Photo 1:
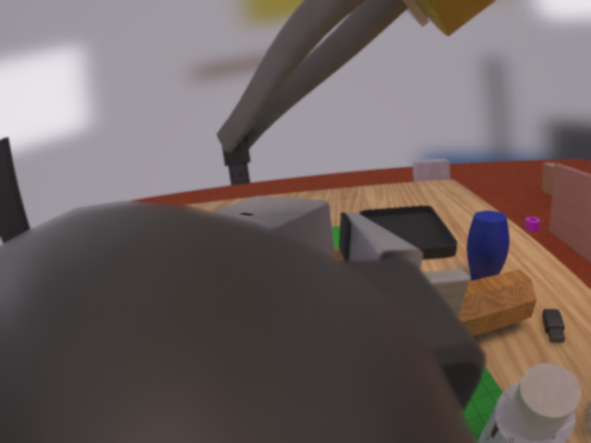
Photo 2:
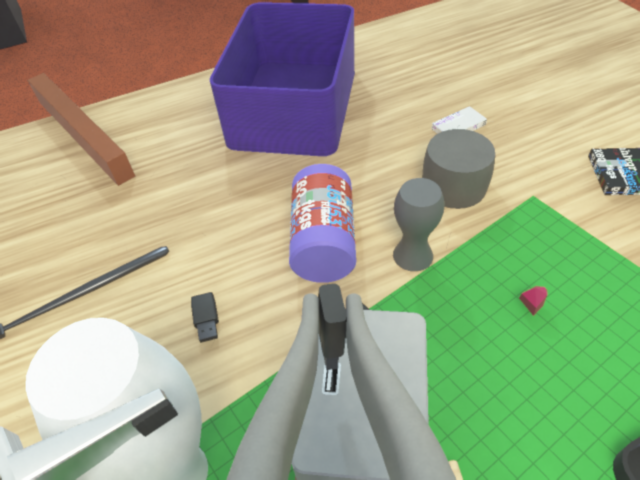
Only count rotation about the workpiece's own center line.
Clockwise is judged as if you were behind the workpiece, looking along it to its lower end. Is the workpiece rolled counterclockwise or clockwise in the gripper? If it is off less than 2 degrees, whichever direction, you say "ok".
Counterclockwise
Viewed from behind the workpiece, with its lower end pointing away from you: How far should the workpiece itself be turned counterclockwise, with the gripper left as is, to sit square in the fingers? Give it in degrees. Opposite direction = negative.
-9
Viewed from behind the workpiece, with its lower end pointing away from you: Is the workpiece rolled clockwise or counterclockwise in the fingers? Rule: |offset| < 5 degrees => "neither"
Counterclockwise
